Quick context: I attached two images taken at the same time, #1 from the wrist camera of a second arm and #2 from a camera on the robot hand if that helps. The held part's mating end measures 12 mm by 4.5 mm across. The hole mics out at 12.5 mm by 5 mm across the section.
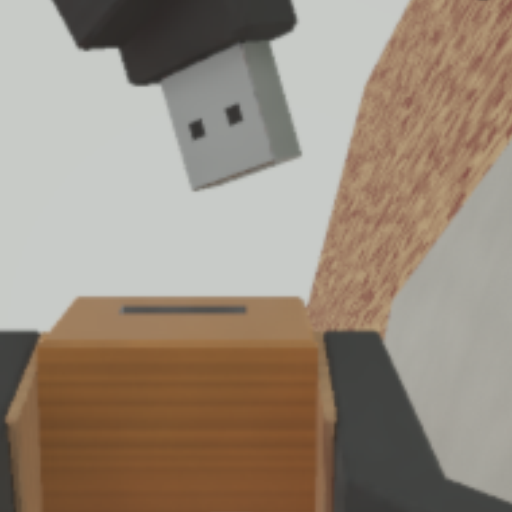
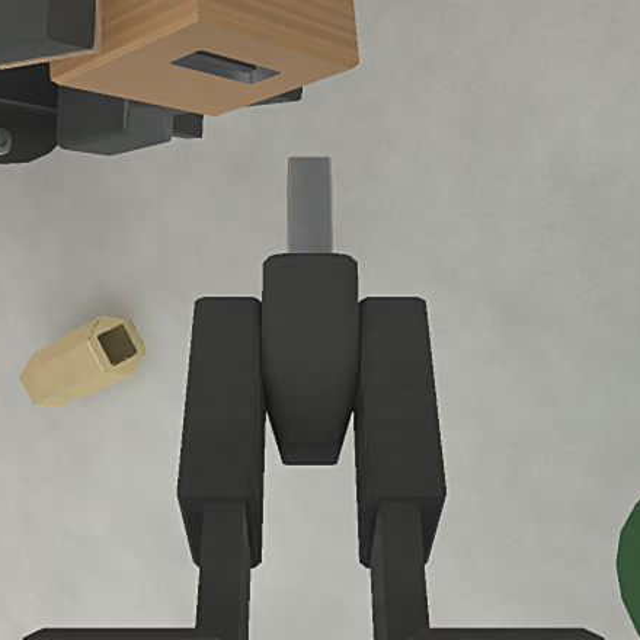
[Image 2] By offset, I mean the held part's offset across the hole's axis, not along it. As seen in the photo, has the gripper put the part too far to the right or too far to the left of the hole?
It has put it too far to the right.

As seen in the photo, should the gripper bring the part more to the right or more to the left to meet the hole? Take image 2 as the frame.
It should bring it more to the left.

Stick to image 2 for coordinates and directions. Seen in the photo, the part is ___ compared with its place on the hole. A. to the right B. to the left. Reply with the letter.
A

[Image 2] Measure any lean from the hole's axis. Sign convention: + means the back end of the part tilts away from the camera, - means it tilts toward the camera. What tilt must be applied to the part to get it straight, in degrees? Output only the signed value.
+17

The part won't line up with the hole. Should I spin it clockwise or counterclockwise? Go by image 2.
Spin it 42° counterclockwise.

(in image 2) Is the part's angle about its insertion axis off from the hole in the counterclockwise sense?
No.

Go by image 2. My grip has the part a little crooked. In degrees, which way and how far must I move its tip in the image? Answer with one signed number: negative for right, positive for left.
5°

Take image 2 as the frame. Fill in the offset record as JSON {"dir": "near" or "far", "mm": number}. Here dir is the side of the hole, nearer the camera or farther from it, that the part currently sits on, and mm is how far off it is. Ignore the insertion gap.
{"dir": "far", "mm": 2}

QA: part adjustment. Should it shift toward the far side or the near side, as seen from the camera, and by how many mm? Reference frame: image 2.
Near side, 2 mm

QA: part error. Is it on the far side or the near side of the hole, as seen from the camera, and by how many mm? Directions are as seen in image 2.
Far side, 2 mm
